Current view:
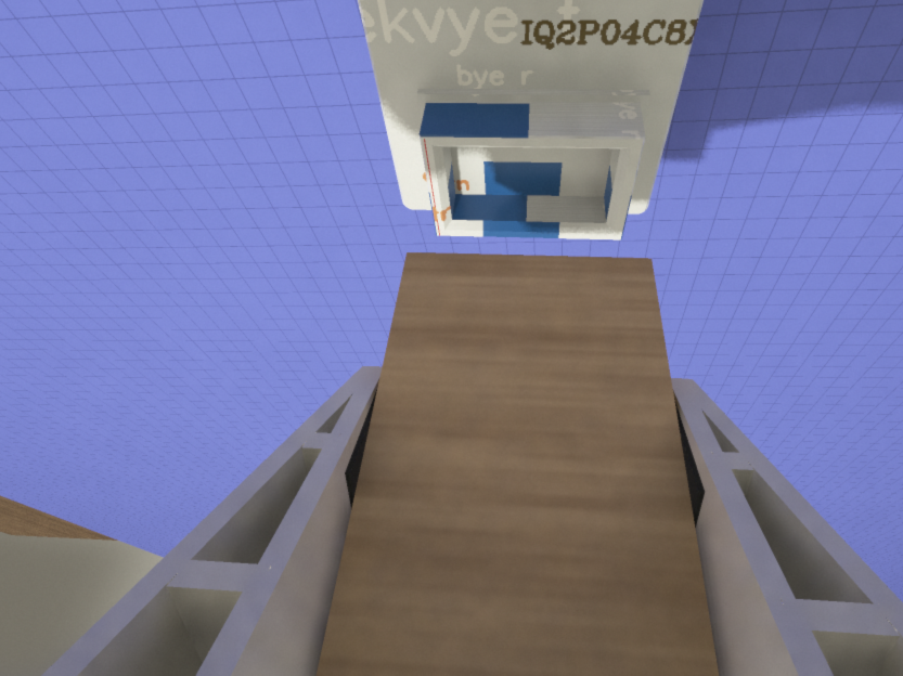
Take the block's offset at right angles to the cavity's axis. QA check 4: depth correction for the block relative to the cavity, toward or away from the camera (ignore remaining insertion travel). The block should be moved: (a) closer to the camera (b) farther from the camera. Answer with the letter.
b
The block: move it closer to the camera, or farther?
Farther
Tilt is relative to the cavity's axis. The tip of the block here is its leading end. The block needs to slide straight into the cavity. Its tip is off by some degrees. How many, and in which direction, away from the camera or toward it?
3 degrees, away from the camera.
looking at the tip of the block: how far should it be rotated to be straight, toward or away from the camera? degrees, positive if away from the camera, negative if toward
-3°
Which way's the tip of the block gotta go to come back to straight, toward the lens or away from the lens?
Toward
